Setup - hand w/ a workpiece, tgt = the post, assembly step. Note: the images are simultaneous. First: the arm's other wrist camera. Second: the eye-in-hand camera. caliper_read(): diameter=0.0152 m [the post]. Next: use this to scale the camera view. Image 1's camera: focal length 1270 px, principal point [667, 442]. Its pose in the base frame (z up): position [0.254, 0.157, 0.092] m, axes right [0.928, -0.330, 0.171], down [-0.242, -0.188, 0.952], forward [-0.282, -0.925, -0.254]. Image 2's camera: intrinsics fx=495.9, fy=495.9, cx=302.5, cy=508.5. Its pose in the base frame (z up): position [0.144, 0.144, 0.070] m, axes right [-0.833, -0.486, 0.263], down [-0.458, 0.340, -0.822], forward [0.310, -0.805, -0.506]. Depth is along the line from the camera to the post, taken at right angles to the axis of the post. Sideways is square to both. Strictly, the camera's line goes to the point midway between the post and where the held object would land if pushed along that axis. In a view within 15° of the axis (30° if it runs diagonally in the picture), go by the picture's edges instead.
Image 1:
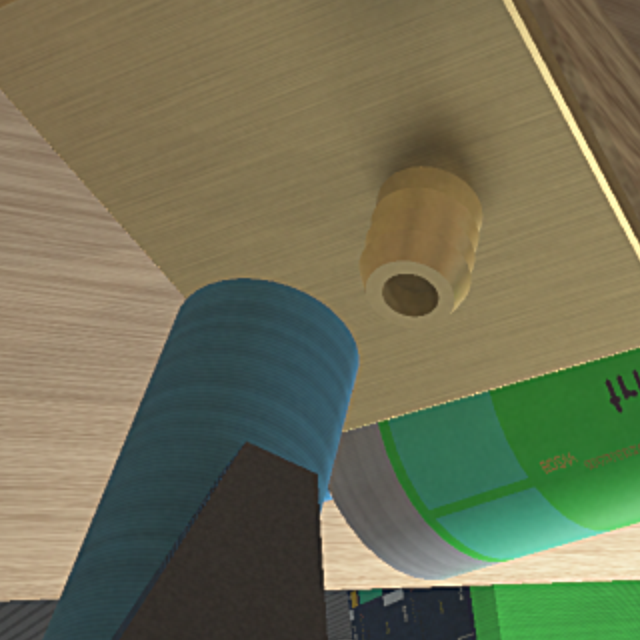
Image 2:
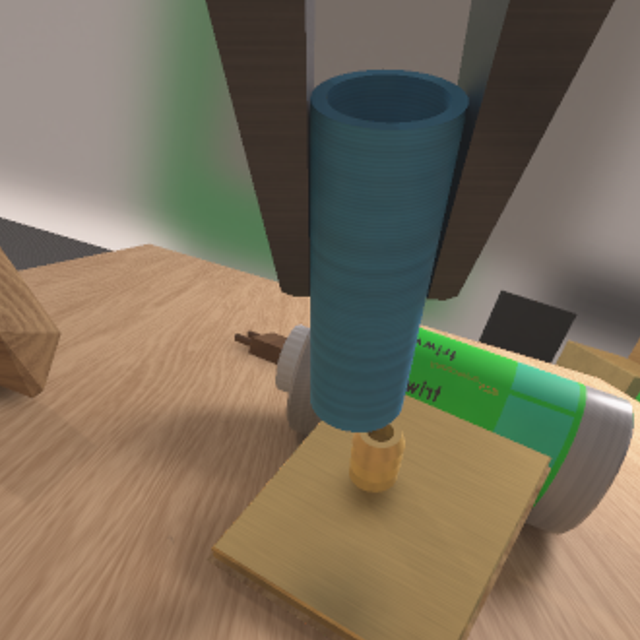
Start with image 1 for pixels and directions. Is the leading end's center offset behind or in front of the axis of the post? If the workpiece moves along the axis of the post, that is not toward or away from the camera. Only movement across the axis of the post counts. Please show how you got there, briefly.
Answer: Image 1: leading end at [268, 346], post at [410, 295]
Image 2: leading end at [356, 398], post at [380, 431]
Let g be the gap along the axis, d the offset away from image 1's camera, and s the offset to the right in image 1
s ≈ -14.3 mm
In image 1 it looks 9.0 mm out along the axis: 0.67 g + 0.74 d + 0.04 s = 9.0
In image 2 it looks -6.2 mm across the axis (right is positive): 0.9 d - 0.43 s = -6.2
Solving: g = 29.4 mm, d = -13.7 mm
Final answer: in front
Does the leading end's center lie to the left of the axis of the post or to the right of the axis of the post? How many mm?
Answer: left, 14.3 mm
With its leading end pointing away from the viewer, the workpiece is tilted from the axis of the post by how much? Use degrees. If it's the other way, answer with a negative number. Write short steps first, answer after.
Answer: If it were straight, the workpiece would be seen about 46° from end-on
It's seen about 46° from end-on
Its back end leans 46 - 46 = 0°
Final answer: 0
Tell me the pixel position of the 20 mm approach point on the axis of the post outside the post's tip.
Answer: [385, 401]
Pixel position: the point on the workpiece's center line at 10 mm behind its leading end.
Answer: [246, 412]
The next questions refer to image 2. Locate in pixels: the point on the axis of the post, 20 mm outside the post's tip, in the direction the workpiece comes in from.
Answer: [390, 376]
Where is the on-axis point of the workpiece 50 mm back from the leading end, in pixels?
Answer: [387, 108]
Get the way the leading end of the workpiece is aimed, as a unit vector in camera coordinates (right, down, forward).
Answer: [0.01, 0.55, 0.84]
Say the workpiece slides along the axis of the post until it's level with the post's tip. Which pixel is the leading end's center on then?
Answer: [347, 481]
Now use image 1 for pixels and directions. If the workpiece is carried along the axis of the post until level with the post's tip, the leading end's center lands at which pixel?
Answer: [321, 184]
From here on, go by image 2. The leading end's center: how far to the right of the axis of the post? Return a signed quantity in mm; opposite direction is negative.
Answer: -6.8
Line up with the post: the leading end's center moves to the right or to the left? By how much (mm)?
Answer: right, 6.8 mm
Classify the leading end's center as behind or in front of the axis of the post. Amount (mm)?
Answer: in front, 18.5 mm
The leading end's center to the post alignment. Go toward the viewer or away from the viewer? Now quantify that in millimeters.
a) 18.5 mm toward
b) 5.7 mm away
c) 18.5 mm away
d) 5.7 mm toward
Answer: c
